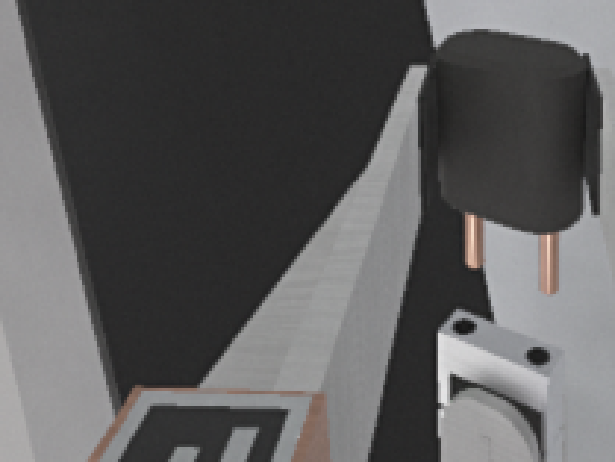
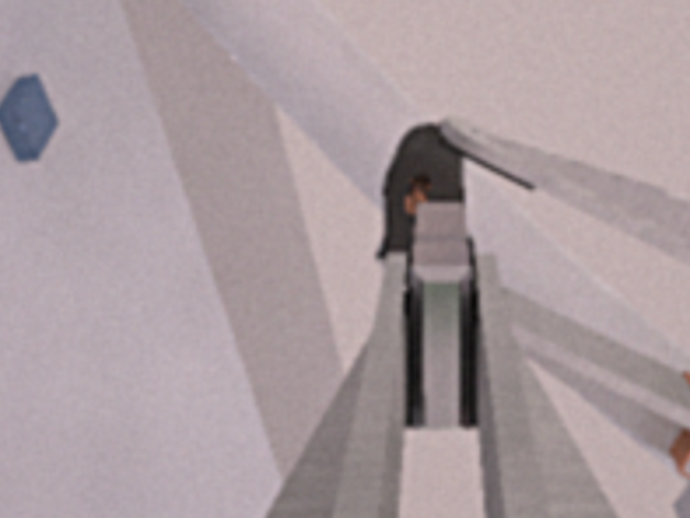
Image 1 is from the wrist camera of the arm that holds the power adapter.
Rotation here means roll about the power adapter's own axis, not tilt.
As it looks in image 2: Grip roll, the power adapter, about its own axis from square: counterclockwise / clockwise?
Counterclockwise
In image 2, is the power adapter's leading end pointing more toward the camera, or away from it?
Toward
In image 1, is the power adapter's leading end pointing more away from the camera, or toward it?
Away
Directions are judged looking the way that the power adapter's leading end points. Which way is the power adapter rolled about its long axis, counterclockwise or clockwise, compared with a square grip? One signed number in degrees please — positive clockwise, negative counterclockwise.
+28
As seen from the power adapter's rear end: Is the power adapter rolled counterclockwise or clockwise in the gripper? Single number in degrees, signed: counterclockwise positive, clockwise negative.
-28
